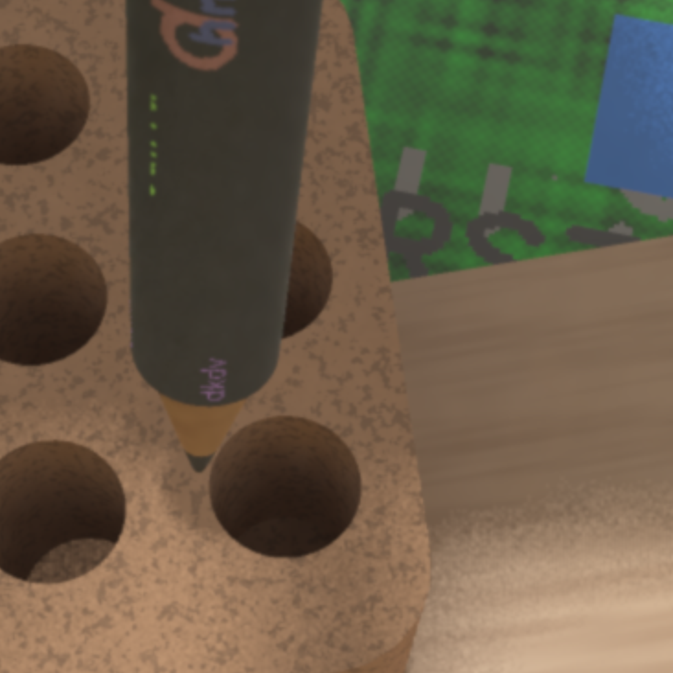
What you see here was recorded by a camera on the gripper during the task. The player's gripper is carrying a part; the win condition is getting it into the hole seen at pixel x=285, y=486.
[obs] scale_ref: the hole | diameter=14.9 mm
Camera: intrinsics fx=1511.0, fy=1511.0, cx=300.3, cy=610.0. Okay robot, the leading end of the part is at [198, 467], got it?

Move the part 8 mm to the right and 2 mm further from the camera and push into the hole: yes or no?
No. Swing the part's back end 6 degrees to the left and 11 degrees nearer to the camera, pivoting on its lower end. Then make that move, and slide it straight in.

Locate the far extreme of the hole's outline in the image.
[279, 415]

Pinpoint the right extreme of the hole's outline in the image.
[361, 480]

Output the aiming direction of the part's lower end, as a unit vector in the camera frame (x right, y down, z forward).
[-0.09, 0.48, 0.88]

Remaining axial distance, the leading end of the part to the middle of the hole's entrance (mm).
12 mm

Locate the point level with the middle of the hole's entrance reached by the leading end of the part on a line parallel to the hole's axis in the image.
[206, 515]
